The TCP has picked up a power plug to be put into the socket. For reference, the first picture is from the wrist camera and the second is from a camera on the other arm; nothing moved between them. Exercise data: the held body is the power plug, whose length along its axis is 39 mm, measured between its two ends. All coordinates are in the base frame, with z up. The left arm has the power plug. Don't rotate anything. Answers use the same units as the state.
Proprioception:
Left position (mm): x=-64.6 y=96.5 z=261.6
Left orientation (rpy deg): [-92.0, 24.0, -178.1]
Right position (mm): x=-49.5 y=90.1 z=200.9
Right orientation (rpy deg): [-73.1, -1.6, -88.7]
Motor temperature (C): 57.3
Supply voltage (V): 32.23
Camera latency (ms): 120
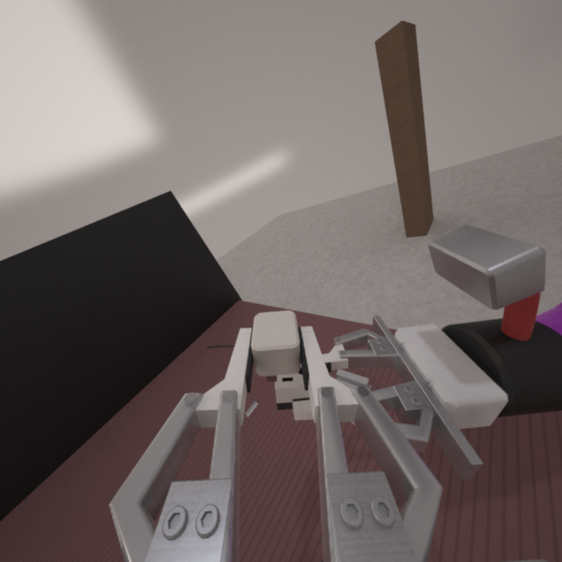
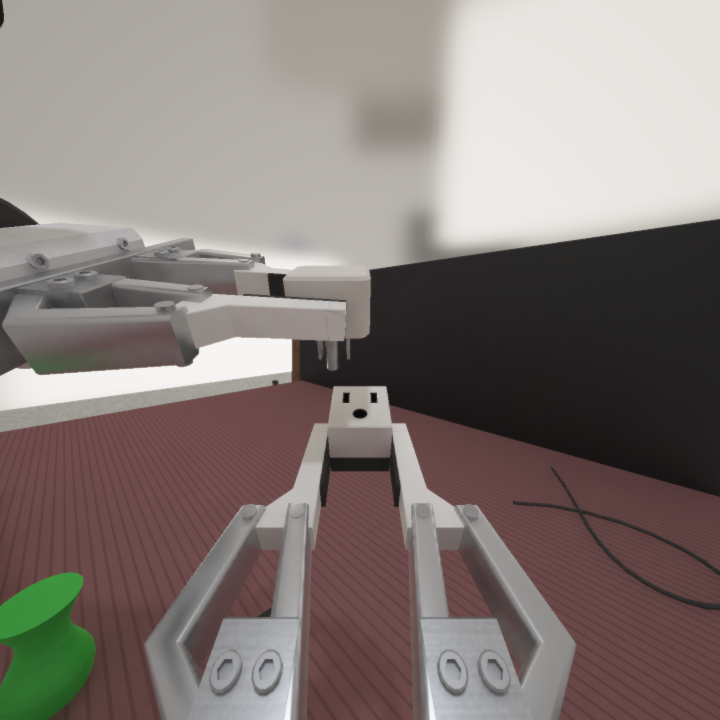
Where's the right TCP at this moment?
x=-49.5 y=90.1 z=200.9

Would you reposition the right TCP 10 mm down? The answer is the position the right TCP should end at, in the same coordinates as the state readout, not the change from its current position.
x=-49.5 y=90.1 z=190.9
